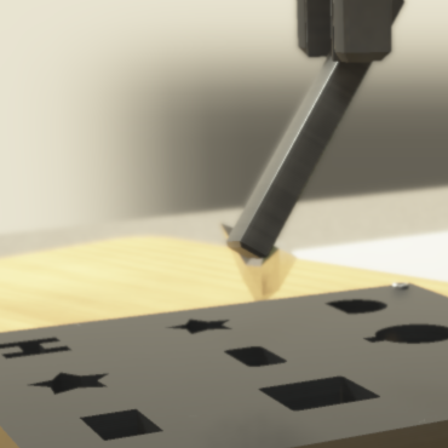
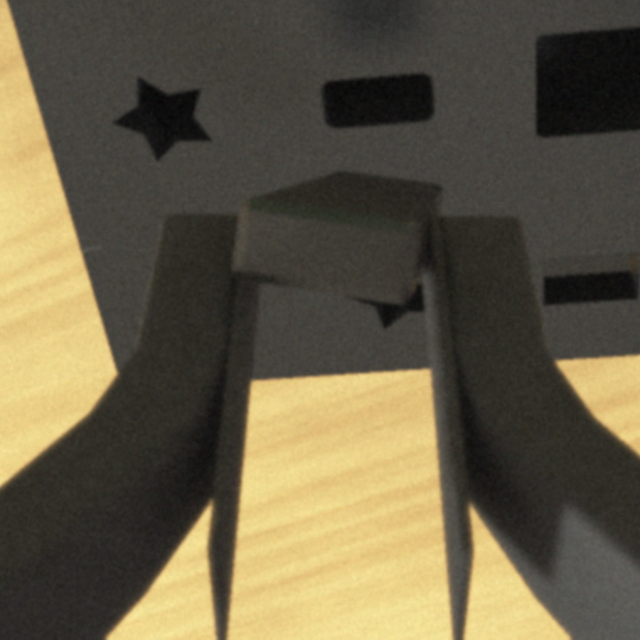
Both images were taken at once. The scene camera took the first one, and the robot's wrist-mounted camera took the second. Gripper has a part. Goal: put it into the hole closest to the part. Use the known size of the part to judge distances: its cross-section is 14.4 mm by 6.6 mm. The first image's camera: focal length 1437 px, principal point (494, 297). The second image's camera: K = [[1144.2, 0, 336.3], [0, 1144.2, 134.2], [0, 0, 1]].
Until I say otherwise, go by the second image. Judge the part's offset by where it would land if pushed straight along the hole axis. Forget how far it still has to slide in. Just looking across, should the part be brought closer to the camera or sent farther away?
closer
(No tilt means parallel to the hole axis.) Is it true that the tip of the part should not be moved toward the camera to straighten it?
No
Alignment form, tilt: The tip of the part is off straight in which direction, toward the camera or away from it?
The tip is off straight by 34° away from the camera.
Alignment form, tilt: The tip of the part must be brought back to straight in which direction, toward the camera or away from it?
The tip must be brought back 34° toward the camera.
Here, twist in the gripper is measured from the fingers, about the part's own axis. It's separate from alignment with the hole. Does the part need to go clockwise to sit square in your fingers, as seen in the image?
No
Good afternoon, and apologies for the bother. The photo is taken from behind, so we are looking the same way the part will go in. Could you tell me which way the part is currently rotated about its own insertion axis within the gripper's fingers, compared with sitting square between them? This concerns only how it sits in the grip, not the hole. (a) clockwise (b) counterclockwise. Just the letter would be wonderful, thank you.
a
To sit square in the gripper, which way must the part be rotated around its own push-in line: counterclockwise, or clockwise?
It must be rotated counterclockwise, by 7 degrees.
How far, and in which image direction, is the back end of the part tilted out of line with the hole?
5° to the left
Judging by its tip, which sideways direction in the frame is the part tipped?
Right
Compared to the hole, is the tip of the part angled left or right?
Right.
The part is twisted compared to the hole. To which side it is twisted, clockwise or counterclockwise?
Clockwise
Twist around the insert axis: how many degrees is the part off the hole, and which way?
11°, clockwise
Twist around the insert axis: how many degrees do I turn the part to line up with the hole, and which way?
11°, counterclockwise
